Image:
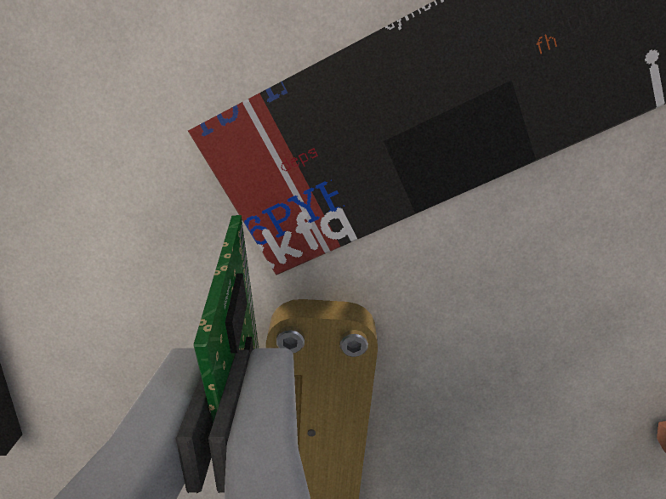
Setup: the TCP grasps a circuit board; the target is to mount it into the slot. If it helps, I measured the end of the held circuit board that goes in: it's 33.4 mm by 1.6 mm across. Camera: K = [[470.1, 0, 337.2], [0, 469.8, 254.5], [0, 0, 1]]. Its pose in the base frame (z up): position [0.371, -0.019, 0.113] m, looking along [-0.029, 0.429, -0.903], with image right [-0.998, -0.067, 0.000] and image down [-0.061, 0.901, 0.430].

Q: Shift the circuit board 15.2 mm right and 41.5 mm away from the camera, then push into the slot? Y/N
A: No. Swing the circuit board's rear end 4° left and 9° toward the camera, pivoting on its leading end. Twist it 4° clockwise, as seen from its rear end. Then make that move, and guide it straight in.

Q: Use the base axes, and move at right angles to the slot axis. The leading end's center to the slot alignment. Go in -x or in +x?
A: -x

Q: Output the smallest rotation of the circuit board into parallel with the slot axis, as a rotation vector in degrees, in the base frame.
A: [10, 3, 0]

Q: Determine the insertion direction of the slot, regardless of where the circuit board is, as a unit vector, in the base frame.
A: [0.00, 0.00, -1.00]

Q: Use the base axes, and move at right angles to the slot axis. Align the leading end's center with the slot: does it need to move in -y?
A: No
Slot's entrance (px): (293, 431)
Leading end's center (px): (247, 290)
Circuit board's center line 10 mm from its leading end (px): (240, 327)
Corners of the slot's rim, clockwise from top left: (290, 376), (300, 376), (296, 480), (287, 479)
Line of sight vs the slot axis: 46°
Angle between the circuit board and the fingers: 10°
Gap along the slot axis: 7.4 mm
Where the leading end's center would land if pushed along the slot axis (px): (253, 272)
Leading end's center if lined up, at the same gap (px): (290, 456)
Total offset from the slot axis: 44.2 mm
